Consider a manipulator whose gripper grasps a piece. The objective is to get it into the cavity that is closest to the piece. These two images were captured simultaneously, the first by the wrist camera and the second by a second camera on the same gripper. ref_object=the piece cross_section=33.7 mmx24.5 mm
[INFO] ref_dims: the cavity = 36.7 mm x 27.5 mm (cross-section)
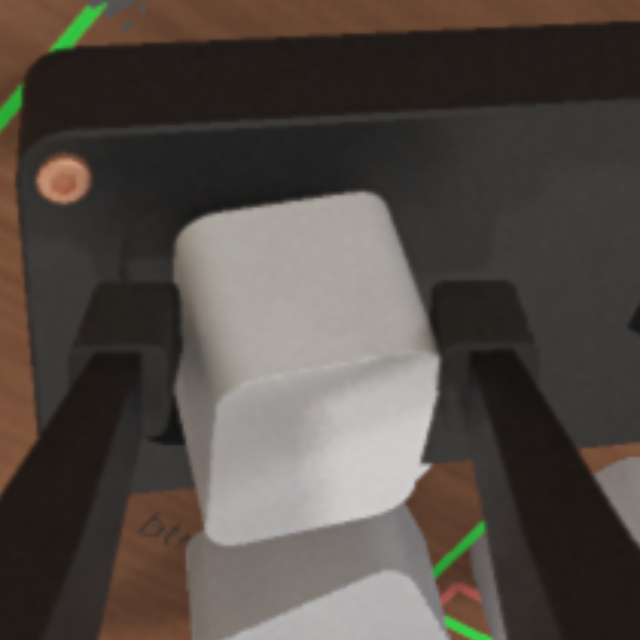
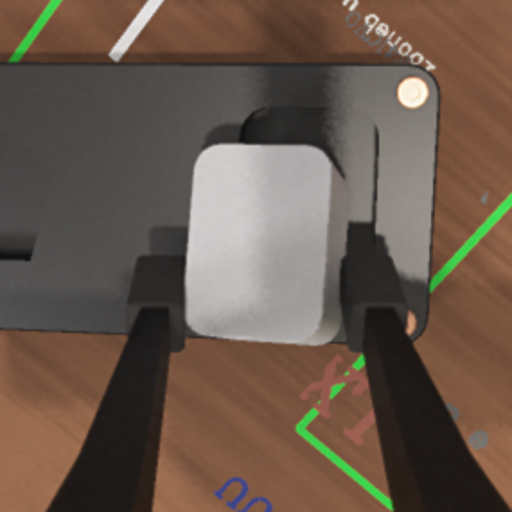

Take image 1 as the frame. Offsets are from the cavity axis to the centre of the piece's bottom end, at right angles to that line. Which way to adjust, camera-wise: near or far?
Far.

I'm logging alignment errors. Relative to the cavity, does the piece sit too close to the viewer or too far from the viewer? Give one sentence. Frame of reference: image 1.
It sits too close to the viewer.

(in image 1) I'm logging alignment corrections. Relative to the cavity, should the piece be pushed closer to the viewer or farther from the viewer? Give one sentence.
It should be pushed farther from the viewer.

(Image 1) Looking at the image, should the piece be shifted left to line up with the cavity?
Yes

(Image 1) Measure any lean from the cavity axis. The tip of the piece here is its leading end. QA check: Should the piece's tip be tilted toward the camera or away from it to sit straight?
The tip should be tilted 17.6° away from the camera.

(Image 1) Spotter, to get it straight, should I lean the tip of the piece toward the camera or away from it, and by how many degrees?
Away from the camera, 17.6°

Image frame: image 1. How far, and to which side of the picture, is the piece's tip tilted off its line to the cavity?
5.3° to the left

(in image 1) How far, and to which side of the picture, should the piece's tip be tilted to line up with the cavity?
5.3° to the right

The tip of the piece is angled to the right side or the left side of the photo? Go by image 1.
It is angled to the left side.
